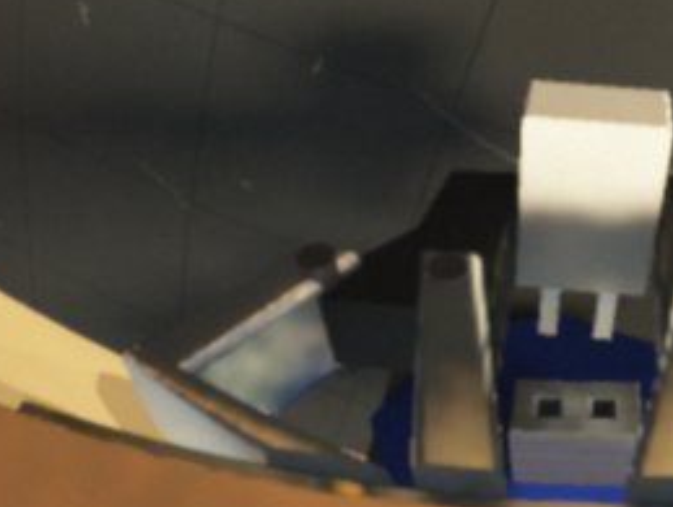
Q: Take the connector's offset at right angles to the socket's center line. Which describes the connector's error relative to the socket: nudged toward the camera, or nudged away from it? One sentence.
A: It's nudged away from the camera.
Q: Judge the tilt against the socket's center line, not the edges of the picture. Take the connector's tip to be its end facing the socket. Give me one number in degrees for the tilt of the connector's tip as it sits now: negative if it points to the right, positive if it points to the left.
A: +4°
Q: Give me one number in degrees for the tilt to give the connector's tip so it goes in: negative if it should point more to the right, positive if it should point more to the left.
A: -4°
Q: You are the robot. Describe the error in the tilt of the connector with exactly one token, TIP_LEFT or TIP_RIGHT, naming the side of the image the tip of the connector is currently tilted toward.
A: TIP_LEFT
